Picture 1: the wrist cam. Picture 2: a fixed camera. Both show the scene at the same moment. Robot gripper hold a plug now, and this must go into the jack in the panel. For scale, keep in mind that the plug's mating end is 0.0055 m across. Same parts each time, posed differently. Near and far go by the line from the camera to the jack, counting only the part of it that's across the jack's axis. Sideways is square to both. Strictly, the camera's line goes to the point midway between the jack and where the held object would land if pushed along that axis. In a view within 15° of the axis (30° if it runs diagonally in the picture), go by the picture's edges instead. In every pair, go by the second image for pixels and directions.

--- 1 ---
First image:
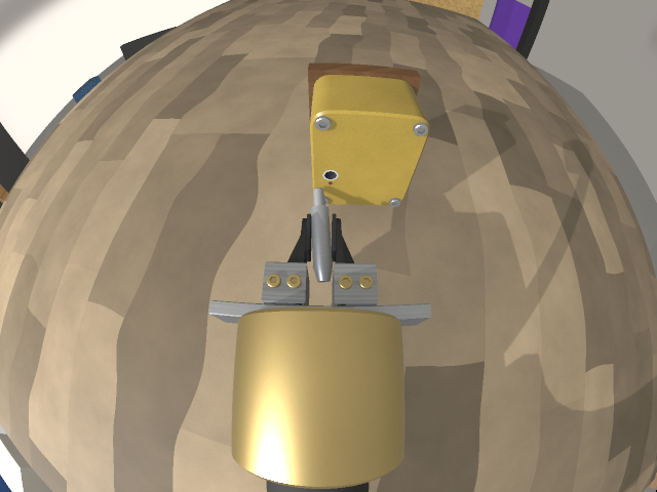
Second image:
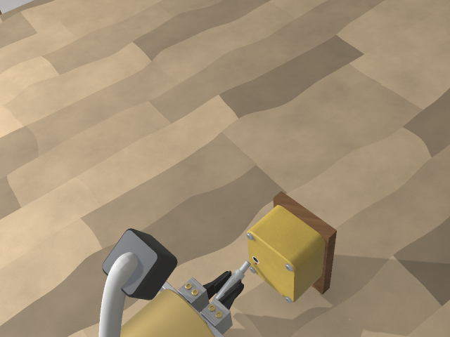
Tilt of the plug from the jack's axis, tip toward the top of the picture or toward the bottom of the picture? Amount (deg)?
9° up

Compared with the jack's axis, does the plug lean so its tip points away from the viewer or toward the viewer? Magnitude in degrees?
10° toward

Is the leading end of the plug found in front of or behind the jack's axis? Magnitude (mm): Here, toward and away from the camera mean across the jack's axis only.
10 mm behind

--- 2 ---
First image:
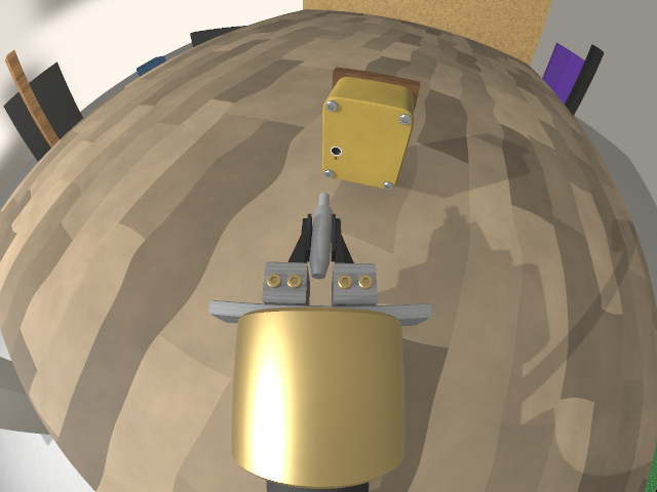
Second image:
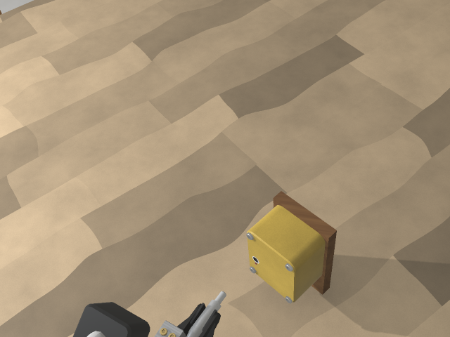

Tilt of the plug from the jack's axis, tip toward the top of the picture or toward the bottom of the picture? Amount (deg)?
10° up

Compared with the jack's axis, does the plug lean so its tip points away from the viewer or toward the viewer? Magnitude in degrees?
5° away

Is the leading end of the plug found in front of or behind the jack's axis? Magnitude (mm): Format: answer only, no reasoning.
1 mm in front

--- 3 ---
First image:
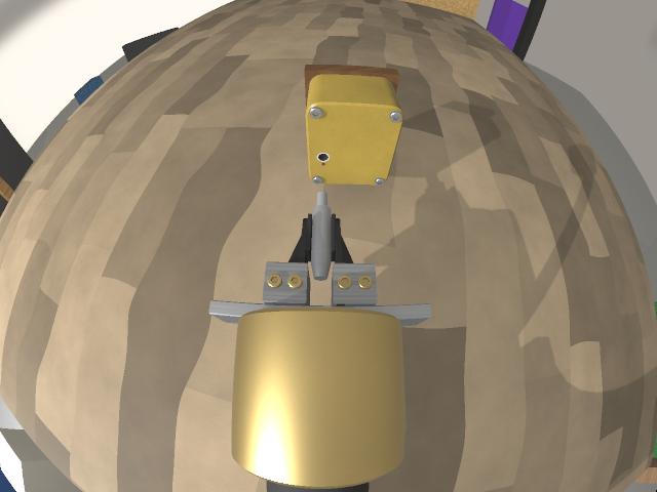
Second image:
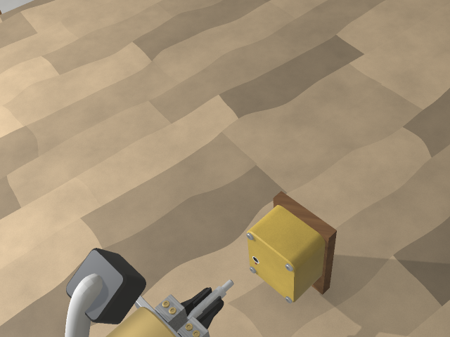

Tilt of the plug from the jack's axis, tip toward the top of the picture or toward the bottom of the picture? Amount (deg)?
0°

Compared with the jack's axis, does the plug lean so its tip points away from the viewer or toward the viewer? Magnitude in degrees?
0°

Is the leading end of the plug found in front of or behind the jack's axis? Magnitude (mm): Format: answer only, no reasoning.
0 mm

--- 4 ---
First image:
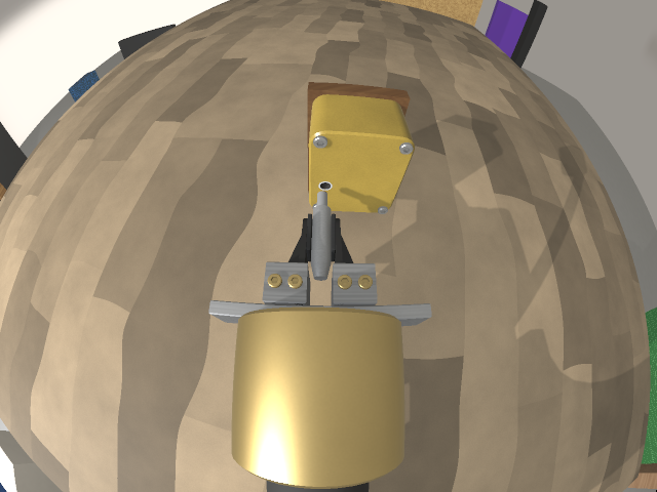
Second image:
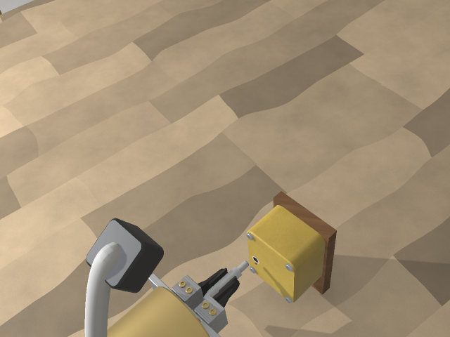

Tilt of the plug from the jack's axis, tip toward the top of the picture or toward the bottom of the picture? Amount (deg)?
0°

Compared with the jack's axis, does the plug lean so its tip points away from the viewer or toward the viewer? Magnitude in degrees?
0°

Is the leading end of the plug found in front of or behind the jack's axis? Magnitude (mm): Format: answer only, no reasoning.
3 mm in front
